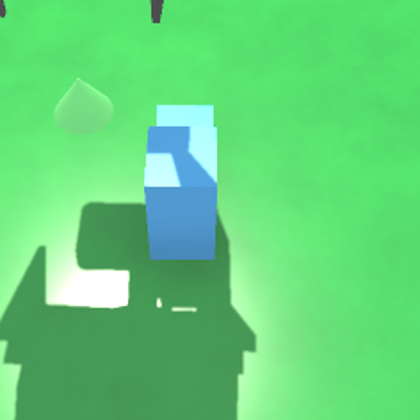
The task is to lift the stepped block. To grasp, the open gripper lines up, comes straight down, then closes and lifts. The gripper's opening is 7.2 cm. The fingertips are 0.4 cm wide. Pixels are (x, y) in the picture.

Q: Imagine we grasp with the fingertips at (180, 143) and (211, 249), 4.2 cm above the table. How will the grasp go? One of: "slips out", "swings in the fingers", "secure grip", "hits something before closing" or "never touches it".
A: secure grip
